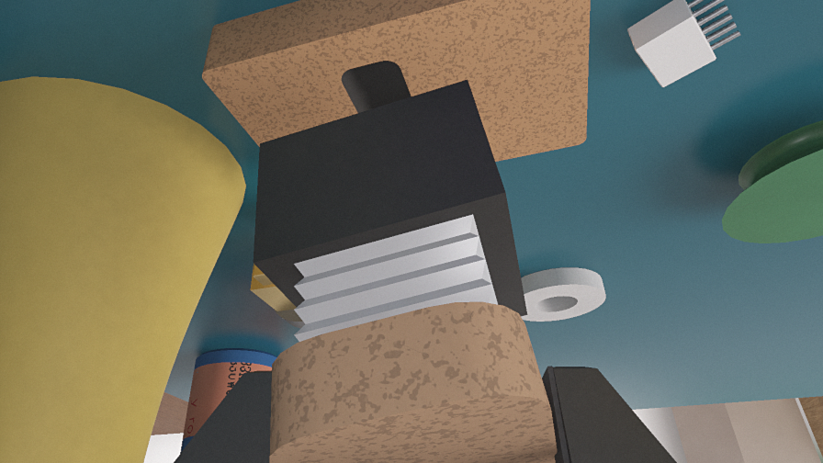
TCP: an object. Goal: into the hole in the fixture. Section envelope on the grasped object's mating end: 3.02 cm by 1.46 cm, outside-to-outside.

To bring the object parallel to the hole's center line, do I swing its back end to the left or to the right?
Left
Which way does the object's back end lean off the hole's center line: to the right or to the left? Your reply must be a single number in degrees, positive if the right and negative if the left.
+5.2
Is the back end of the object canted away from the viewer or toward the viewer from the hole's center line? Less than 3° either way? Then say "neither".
Toward
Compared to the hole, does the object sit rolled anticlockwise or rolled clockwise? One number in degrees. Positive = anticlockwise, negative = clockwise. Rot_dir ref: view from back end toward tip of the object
-1.2
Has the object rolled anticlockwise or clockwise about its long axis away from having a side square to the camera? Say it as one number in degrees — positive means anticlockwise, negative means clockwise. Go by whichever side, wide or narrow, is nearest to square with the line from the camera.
+10.3
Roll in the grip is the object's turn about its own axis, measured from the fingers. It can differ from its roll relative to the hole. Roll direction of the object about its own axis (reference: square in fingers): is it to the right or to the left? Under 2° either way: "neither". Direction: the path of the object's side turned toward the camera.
Left
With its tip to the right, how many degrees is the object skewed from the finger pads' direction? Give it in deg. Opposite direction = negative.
-7.7
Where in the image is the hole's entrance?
(385,108)
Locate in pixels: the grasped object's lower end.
(386,141)
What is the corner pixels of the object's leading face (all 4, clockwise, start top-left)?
(351,115), (393,102), (416,163), (379,174)
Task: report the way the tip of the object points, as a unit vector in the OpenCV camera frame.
[-0.14, -0.79, 0.60]
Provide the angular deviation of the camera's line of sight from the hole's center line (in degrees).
46.3
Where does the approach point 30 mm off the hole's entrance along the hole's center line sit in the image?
(388,205)
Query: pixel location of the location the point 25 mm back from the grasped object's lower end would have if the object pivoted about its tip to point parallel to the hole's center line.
(388,228)
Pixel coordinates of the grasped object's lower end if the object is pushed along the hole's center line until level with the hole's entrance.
(385,105)
